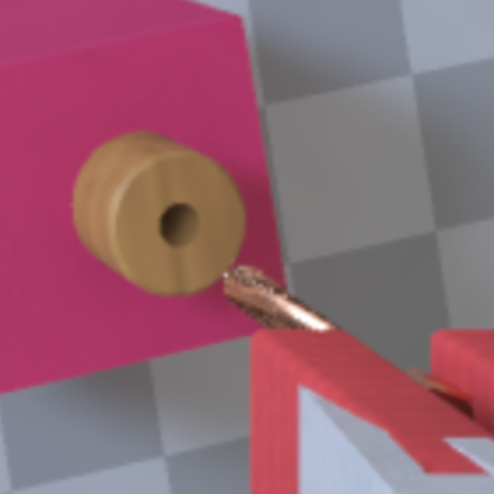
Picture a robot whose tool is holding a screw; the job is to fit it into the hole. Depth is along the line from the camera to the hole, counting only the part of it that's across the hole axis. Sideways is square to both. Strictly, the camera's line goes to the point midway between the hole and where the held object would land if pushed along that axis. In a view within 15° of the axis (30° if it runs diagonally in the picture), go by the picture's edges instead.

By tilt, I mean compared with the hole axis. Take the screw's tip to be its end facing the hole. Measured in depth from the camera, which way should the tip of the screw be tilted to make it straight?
Toward the camera

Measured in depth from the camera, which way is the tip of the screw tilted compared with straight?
Away from the camera

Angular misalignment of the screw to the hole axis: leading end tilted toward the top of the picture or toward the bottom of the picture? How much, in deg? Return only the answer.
3 degrees up

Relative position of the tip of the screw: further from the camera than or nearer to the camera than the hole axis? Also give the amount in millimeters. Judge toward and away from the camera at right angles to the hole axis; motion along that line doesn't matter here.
1.8 mm further

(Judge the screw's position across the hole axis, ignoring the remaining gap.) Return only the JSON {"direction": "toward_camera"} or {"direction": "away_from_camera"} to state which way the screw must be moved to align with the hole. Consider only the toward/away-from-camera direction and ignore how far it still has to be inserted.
{"direction": "toward_camera"}

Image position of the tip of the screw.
(243, 285)

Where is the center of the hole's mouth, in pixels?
(179, 225)

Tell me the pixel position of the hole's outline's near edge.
(161, 214)

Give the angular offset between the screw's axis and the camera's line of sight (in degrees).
31

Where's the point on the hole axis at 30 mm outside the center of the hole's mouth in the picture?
(469, 388)

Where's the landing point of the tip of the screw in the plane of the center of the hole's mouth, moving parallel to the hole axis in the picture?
(189, 253)

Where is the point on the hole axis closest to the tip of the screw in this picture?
(232, 255)

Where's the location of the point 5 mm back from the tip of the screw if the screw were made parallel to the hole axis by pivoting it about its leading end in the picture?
(286, 310)
